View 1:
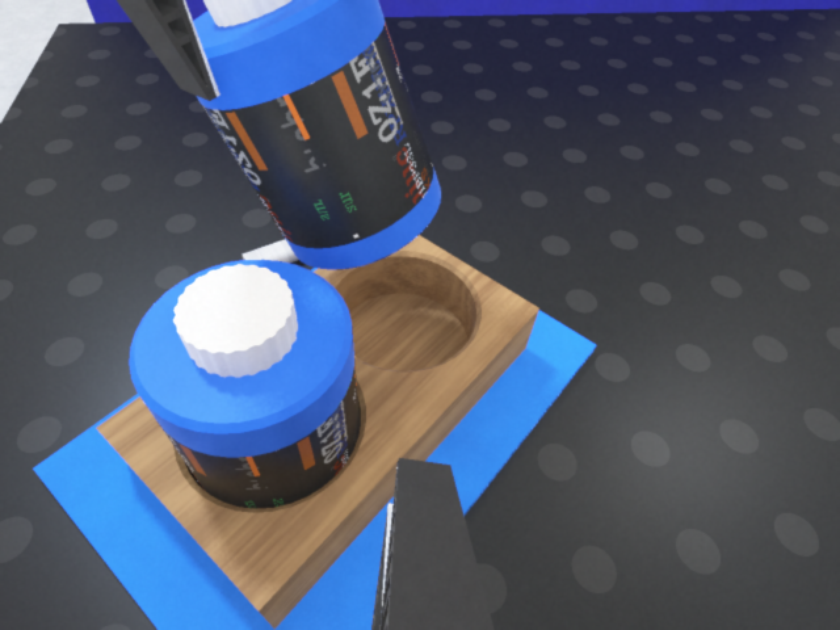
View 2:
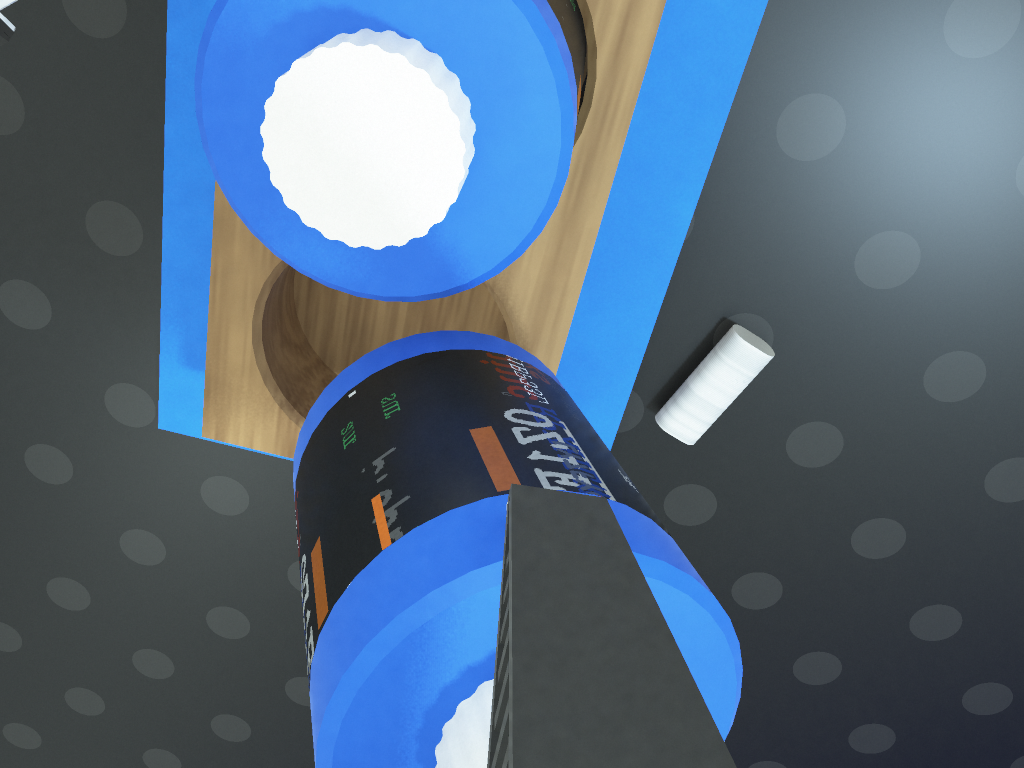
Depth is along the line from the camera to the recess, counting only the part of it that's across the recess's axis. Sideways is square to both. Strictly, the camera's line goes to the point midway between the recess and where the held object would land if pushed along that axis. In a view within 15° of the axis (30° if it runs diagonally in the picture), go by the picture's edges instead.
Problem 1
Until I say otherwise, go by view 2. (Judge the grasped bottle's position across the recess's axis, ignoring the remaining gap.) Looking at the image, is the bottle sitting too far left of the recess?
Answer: No
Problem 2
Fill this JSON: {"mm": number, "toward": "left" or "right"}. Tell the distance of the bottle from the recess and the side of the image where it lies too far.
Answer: {"mm": 21.4, "toward": "right"}
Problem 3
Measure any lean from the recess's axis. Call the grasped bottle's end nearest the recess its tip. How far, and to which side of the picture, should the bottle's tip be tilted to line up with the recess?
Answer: 17° to the right
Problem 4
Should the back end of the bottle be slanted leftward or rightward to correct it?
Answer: It should be slanted leftward.
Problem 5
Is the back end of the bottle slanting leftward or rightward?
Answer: It slants rightward.
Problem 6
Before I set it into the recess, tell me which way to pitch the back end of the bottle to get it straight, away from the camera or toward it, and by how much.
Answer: Away from the camera by 12°
